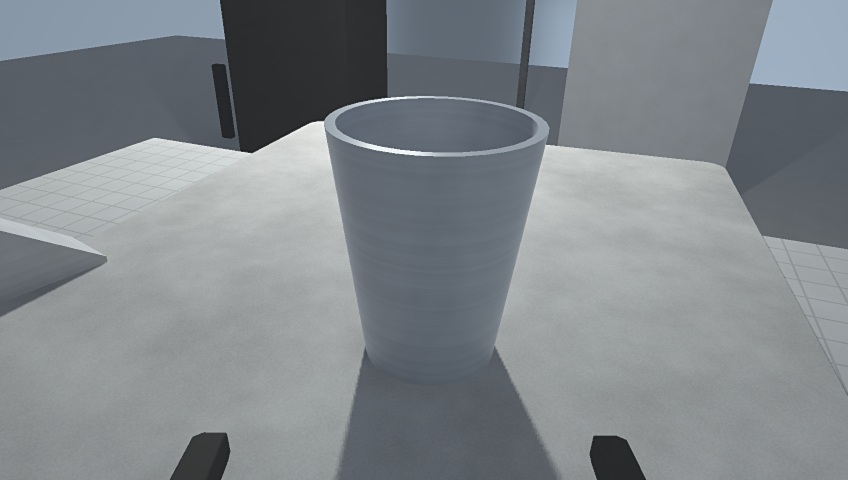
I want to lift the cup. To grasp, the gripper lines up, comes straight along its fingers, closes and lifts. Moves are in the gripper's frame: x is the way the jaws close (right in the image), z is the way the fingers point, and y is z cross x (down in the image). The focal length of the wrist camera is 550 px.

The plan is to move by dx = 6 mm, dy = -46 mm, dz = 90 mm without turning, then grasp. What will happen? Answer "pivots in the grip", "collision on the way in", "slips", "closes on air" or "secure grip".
secure grip

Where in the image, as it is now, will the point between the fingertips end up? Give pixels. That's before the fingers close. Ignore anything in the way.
[433, 131]

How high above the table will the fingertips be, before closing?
90 mm

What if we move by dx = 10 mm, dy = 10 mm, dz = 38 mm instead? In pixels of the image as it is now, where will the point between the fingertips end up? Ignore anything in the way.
[446, 365]

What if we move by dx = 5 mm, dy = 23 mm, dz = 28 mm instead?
[429, 425]

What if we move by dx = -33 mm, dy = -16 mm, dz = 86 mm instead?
[318, 217]
